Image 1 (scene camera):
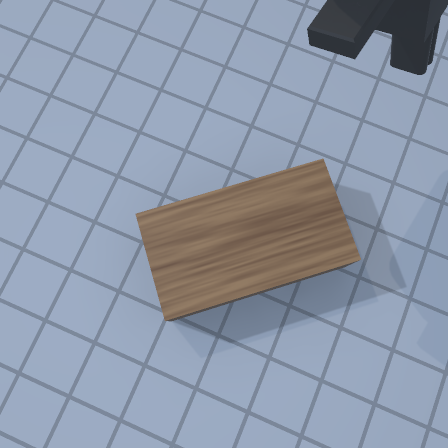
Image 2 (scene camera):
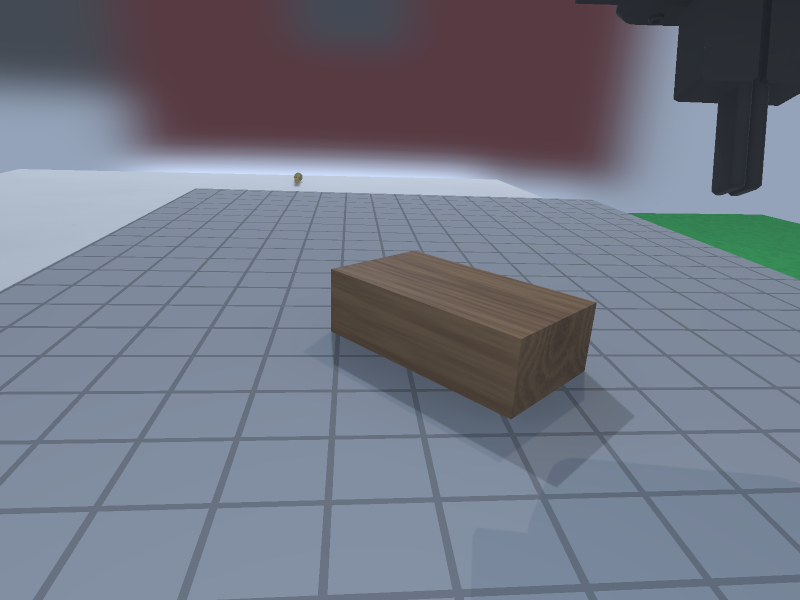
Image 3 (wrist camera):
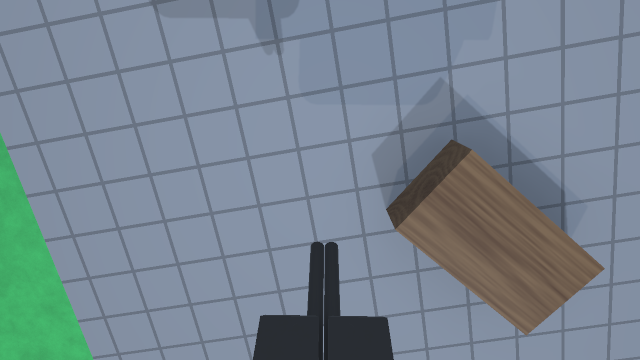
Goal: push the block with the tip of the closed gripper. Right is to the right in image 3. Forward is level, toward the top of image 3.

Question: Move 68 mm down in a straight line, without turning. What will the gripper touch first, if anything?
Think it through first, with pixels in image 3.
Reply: Path of the gripper's tip: (324, 253) to (324, 190)
Height above the table: 63 mm to -5 mm
After 62 mm, a finger hits the table at (320, 202).
Answer: The table
